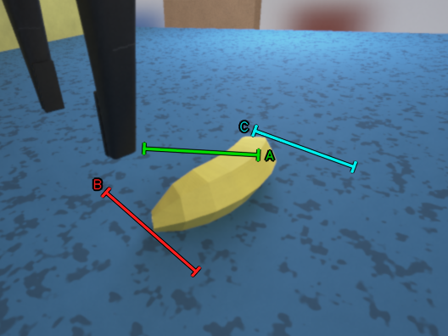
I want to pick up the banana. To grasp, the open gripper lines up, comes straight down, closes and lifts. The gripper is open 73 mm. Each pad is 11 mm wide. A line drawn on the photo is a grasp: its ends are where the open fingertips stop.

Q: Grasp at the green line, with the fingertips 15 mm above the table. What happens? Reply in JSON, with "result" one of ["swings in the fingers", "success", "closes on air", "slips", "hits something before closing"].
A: {"result": "hits something before closing"}
